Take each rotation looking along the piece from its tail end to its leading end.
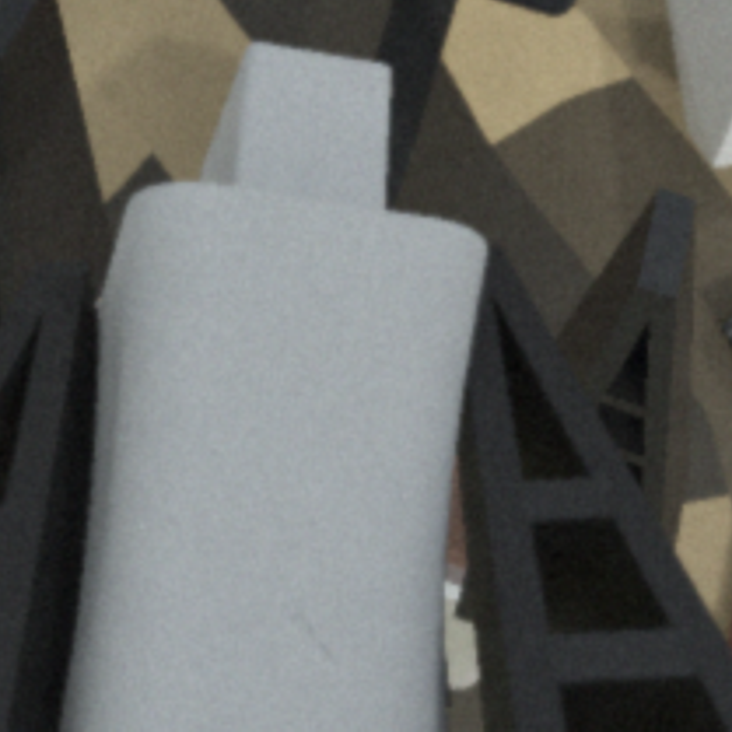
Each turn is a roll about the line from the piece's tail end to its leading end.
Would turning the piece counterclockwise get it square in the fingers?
yes
